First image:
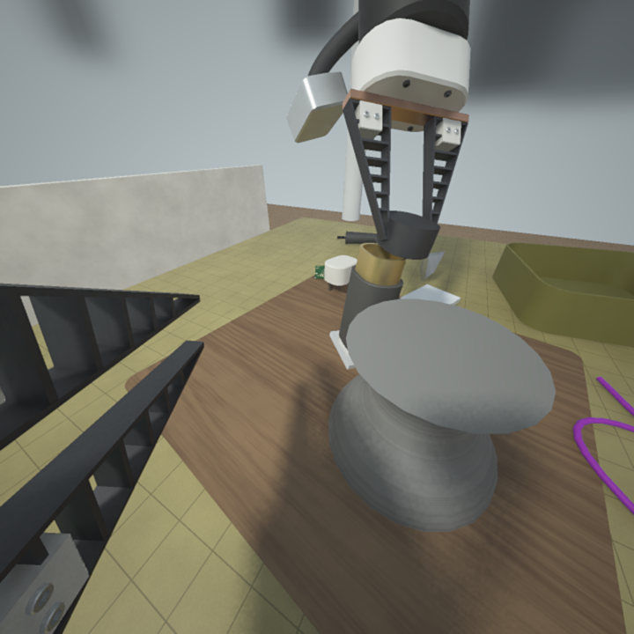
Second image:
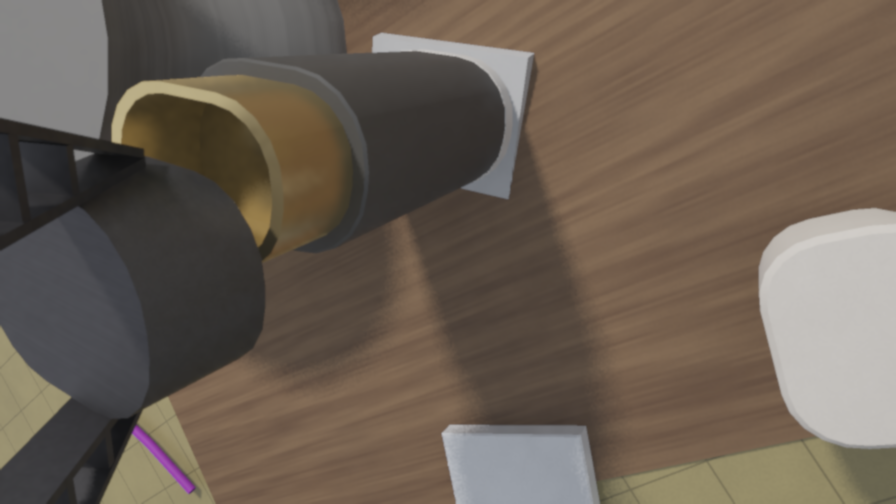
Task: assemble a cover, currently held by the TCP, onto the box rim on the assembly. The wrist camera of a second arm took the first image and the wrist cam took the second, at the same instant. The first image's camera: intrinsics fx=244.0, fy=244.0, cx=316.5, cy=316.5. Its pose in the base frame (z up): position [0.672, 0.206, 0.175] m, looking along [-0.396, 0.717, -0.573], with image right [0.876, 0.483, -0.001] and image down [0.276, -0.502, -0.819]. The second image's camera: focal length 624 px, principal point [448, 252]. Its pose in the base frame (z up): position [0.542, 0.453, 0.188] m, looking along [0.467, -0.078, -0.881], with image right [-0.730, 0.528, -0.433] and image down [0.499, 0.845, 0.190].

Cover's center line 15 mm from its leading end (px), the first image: [407, 229]
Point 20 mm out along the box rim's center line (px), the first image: [389, 226]
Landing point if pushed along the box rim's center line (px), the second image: [191, 252]
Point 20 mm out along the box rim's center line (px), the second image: [93, 200]
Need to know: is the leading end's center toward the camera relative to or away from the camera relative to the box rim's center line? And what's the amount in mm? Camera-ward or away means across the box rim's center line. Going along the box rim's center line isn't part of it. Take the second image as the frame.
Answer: Away, 8 mm
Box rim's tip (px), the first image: [382, 251]
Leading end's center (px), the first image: [401, 247]
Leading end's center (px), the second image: [176, 258]
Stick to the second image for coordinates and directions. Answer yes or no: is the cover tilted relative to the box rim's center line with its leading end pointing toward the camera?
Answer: Yes
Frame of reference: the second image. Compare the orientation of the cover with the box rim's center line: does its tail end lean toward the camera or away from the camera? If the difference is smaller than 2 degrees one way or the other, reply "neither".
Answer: Away
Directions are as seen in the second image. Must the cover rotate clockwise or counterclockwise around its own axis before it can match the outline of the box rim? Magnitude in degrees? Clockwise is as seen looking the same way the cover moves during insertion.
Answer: 0 degrees
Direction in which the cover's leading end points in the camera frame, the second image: [0.51, -0.27, 0.81]
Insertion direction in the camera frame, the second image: [0.45, -0.29, 0.84]
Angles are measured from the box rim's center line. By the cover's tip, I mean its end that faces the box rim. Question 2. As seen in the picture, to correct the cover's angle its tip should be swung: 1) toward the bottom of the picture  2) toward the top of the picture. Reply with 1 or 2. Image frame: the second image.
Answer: 2
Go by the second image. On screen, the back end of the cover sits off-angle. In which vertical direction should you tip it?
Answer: Down
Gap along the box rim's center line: 4 mm
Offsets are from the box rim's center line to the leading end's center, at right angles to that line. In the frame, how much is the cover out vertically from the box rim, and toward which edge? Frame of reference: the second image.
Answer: 14 mm, toward the bottom edge
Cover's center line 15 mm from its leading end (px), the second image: [101, 282]
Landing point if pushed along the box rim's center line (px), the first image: [399, 251]
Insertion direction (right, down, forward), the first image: [-0.11, 0.83, 0.54]
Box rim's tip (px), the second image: [192, 177]
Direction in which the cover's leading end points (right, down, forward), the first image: [-0.12, 0.79, 0.60]
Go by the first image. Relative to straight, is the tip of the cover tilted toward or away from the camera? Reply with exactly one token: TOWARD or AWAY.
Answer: AWAY
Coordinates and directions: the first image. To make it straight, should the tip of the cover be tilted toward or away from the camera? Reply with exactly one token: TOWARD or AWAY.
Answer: TOWARD
